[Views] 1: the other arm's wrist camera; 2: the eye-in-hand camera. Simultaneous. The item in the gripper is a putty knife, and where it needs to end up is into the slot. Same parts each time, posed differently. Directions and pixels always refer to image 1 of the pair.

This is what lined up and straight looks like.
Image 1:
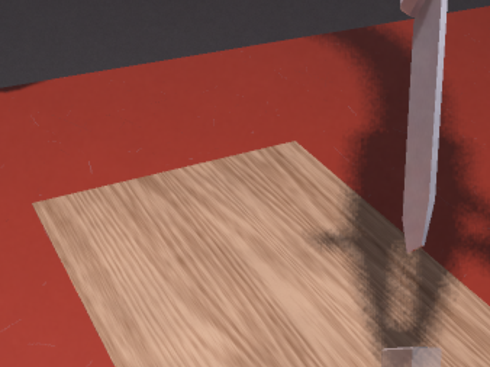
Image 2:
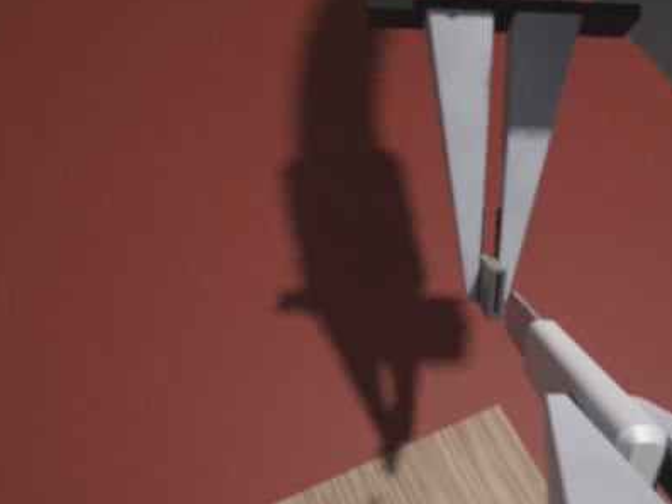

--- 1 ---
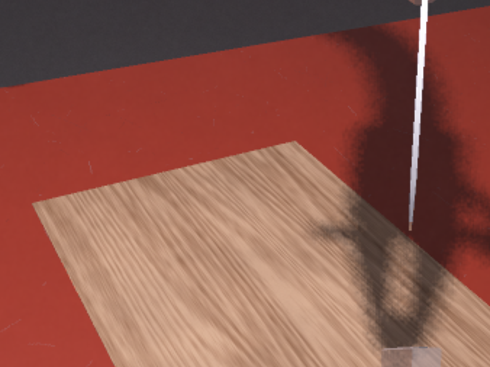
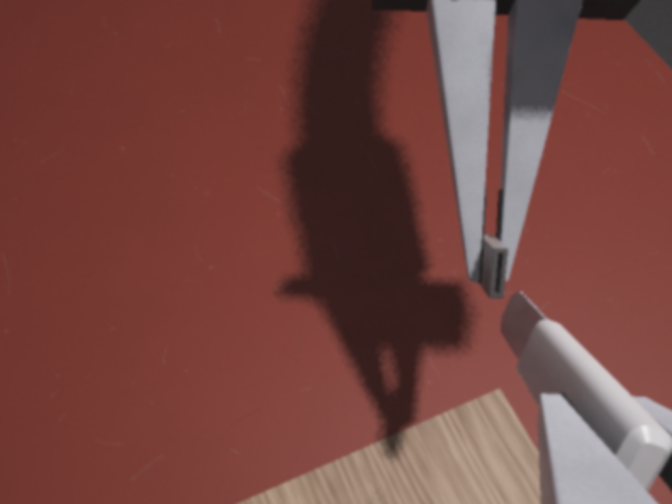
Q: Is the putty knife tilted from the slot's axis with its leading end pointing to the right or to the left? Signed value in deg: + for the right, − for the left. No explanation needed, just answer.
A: 0
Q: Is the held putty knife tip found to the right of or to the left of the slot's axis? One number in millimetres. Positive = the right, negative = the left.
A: -1.3
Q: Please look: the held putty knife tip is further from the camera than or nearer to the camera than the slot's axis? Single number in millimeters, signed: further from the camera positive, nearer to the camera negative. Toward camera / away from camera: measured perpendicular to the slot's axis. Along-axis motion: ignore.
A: +6.5
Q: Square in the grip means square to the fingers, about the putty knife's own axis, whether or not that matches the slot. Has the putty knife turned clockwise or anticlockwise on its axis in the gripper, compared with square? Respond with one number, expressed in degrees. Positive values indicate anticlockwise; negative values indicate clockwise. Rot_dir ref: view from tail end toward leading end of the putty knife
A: -19
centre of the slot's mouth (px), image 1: (409, 347)

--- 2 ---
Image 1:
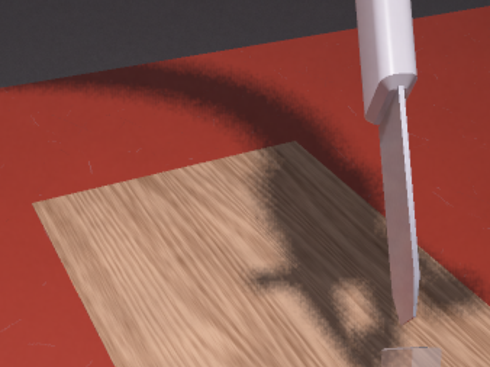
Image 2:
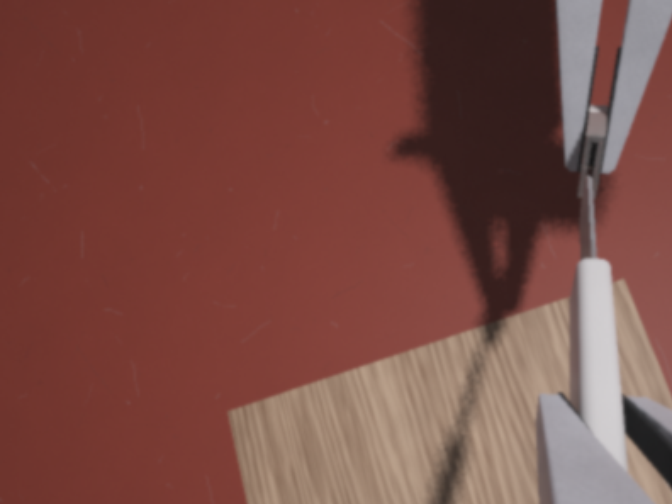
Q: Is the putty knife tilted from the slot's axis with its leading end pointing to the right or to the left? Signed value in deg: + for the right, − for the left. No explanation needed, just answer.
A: +8
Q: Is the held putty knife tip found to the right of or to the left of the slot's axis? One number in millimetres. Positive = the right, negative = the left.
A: -0.6
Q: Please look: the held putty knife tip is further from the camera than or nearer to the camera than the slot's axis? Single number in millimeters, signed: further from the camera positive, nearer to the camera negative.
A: +4.4
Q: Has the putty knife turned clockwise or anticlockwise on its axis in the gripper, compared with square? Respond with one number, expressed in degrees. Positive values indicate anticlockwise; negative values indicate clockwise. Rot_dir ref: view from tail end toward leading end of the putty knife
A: +5
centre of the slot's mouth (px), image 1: (409, 347)

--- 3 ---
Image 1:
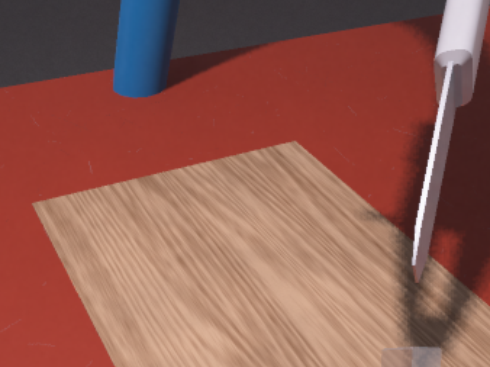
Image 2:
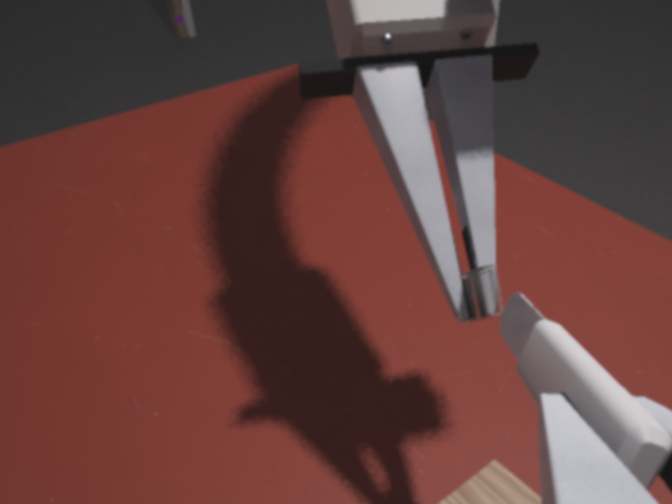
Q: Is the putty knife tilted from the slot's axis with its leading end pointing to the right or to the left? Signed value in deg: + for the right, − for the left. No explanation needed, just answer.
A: -7
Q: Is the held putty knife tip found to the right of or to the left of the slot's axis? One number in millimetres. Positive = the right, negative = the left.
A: +0.3
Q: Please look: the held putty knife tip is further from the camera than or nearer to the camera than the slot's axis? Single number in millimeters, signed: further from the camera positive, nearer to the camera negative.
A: +7.6
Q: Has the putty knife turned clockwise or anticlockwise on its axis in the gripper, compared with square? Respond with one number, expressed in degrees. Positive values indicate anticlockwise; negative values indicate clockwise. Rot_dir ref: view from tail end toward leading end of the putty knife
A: -18
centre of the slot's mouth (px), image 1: (409, 347)
